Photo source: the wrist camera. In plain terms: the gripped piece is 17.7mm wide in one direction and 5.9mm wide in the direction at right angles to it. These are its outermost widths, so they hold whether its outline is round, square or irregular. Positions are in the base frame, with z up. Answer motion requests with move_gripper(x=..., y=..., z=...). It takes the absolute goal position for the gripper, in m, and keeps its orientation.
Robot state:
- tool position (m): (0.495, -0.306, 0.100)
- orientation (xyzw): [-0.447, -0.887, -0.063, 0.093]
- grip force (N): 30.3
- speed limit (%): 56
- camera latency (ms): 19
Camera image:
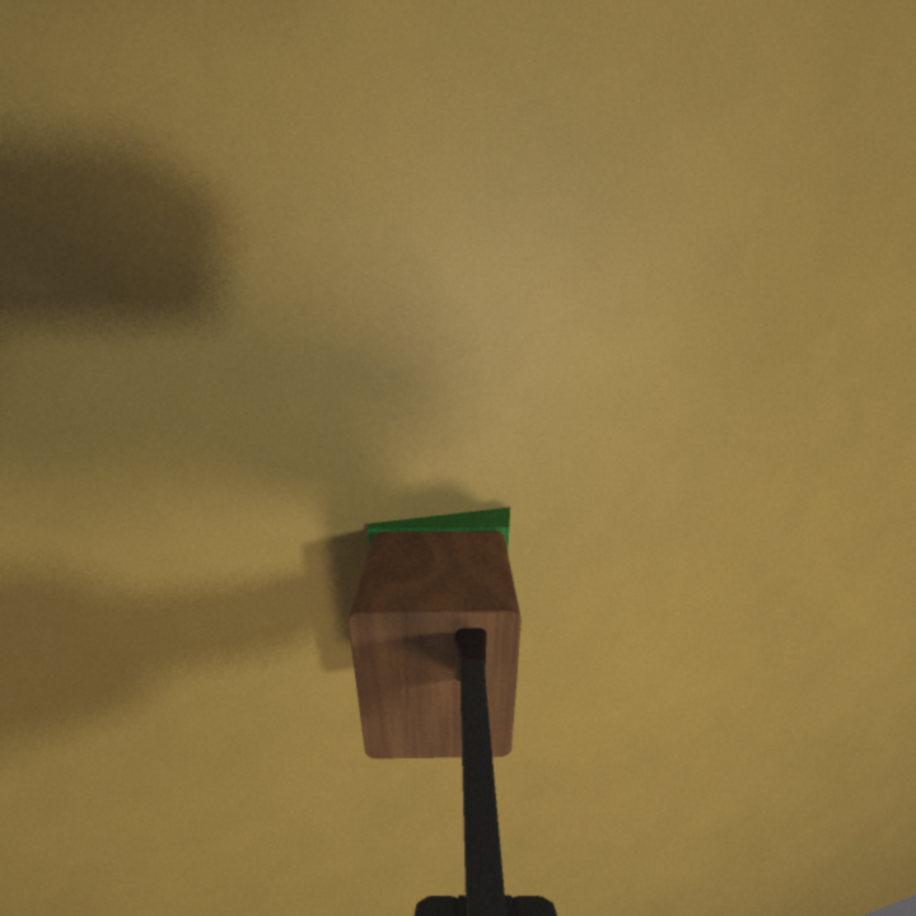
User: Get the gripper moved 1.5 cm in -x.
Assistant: move_gripper(x=0.480, y=-0.306, z=0.100)
